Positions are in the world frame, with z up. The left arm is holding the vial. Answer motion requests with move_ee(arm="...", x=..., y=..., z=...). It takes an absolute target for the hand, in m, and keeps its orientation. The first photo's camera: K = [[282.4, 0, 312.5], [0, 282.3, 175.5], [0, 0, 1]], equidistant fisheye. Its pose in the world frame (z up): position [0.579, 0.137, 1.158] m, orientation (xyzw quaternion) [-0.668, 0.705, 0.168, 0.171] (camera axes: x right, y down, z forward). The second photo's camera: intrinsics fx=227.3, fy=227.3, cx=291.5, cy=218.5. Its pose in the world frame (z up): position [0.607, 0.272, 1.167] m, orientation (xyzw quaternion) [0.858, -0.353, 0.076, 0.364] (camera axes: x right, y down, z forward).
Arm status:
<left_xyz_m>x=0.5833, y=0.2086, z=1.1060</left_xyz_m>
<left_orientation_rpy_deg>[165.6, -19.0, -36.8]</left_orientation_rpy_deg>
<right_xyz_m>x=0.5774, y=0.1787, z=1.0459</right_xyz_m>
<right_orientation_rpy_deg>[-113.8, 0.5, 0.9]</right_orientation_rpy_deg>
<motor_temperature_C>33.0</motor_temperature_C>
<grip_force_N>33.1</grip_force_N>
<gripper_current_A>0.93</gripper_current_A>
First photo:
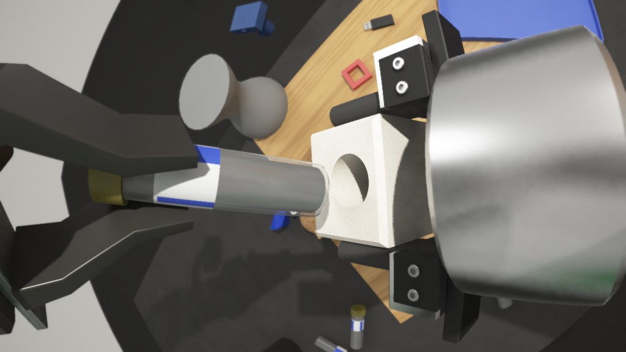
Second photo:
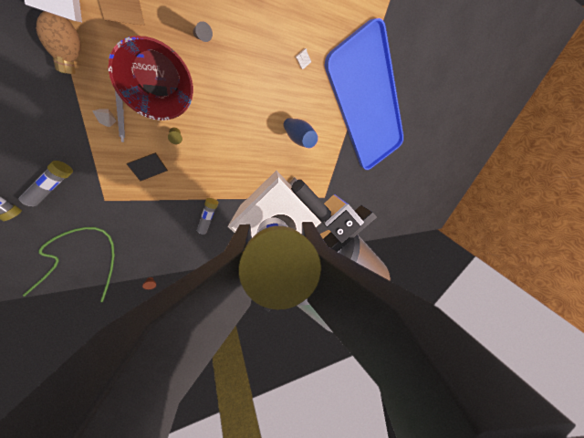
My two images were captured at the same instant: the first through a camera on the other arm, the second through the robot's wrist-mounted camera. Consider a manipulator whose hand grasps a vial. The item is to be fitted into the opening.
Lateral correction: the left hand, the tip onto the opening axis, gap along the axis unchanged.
move_ee(arm="left", x=0.5859, y=0.2046, z=1.1081)
